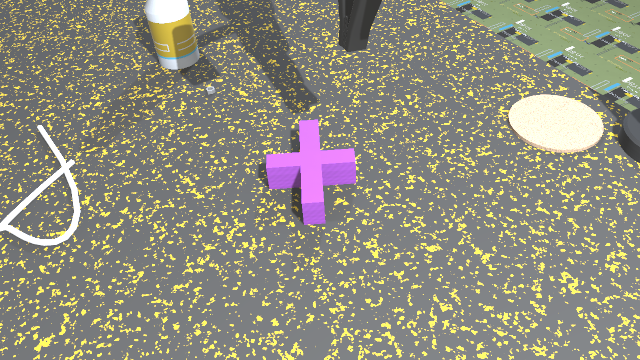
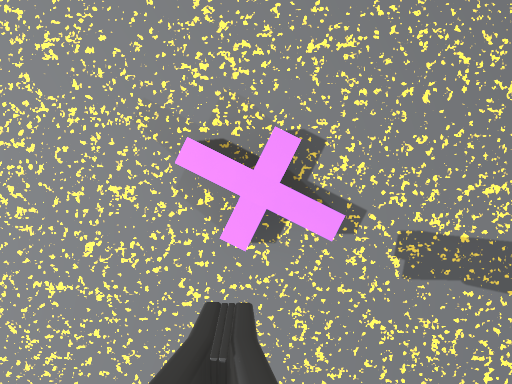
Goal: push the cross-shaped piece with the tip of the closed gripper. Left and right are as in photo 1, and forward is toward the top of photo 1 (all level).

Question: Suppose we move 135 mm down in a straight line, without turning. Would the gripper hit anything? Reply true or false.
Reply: true
